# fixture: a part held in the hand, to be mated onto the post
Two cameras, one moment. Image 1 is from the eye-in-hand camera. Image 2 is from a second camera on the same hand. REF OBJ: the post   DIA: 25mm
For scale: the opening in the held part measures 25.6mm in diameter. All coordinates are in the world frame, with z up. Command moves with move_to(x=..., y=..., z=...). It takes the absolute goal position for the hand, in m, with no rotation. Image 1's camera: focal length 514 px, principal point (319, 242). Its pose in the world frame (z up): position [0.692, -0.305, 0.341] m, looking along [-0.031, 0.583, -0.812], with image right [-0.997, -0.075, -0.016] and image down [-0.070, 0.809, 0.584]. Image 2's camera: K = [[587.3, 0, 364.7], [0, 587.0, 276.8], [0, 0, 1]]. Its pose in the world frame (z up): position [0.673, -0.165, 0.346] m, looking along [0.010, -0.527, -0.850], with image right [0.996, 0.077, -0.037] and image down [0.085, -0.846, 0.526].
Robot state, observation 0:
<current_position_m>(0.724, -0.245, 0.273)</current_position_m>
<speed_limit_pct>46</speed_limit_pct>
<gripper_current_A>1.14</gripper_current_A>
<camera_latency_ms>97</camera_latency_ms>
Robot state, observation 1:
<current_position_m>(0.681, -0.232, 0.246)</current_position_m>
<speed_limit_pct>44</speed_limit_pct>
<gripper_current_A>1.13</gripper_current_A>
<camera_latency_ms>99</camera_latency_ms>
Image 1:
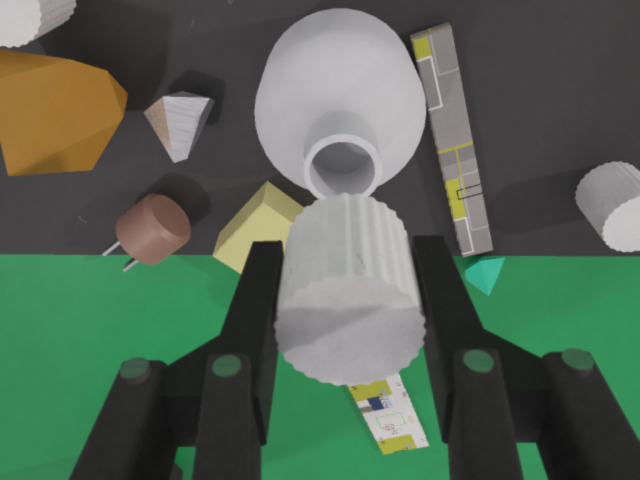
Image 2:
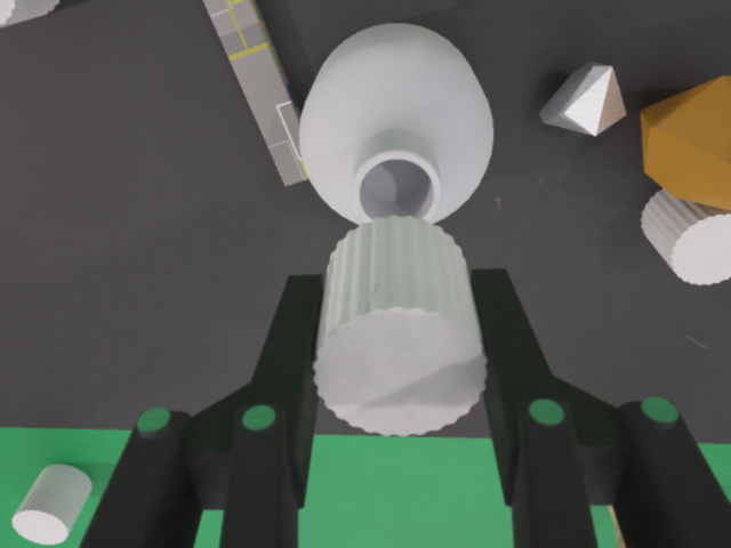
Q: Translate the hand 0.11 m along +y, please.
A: move_to(x=0.681, y=-0.122, z=0.246)
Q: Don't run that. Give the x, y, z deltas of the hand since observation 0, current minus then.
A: (-0.043, 0.013, -0.027)
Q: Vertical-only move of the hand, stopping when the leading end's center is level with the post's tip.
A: move_to(x=0.681, y=-0.232, z=0.205)
